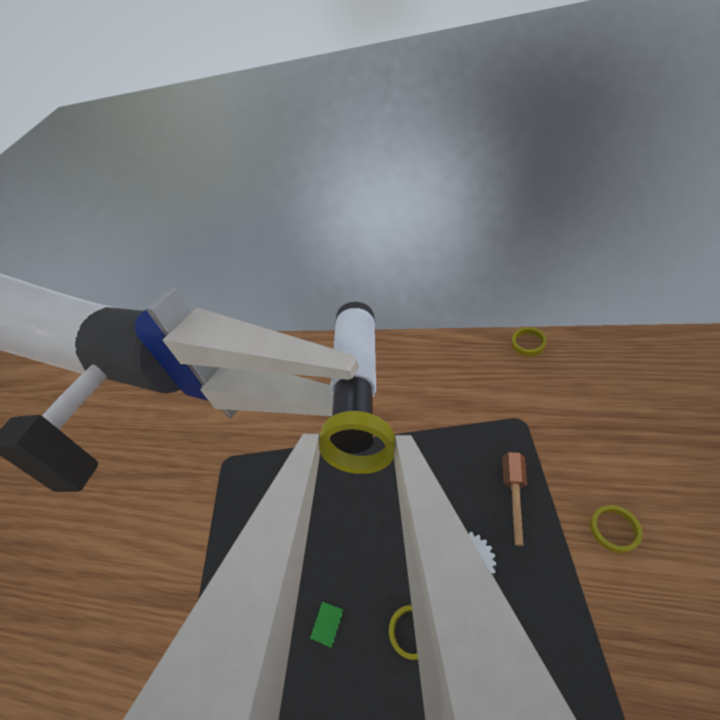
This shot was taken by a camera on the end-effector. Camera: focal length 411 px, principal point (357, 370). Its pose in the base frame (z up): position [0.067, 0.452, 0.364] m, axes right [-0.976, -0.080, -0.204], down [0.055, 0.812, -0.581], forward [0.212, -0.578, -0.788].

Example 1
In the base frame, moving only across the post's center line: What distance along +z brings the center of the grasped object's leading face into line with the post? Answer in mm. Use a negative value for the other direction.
-13
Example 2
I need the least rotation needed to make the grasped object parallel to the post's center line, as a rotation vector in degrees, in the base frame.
[-5, -1, 5]
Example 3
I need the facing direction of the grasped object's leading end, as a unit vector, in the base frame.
[0.01, -0.97, -0.25]
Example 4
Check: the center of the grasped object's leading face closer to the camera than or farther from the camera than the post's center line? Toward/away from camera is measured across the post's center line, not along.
Closer
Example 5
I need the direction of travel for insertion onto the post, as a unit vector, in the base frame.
[0.10, -0.98, -0.17]
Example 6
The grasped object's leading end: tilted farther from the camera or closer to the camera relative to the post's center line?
Farther
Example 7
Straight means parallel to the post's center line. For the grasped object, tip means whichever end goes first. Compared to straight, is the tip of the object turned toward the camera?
No
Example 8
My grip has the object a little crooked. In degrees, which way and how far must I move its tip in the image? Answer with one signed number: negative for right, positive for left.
6°
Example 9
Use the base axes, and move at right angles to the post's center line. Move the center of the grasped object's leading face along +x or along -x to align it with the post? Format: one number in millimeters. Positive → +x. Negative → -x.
6
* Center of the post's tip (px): (351, 440)
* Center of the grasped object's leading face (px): (358, 436)
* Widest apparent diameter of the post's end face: 44 px
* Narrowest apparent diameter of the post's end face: 26 px
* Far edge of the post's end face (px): (351, 453)
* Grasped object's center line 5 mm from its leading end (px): (356, 445)
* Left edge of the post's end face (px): (329, 440)
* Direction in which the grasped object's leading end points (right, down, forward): [0.11, -0.64, 0.76]
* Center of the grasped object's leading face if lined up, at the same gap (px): (351, 454)
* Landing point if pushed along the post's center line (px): (358, 422)
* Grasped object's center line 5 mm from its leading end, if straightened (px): (357, 445)
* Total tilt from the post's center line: 7°
